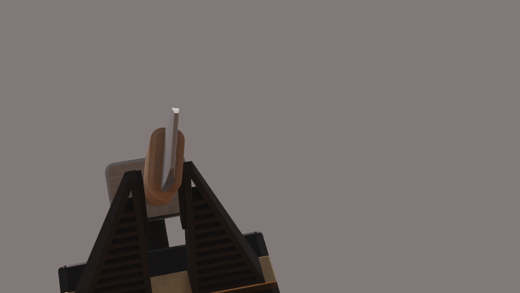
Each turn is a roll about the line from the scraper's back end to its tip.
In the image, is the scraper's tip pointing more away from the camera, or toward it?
Toward

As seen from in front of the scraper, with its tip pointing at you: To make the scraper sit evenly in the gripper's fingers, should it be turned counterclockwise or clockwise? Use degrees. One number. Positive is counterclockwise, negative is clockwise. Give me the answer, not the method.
+13.8
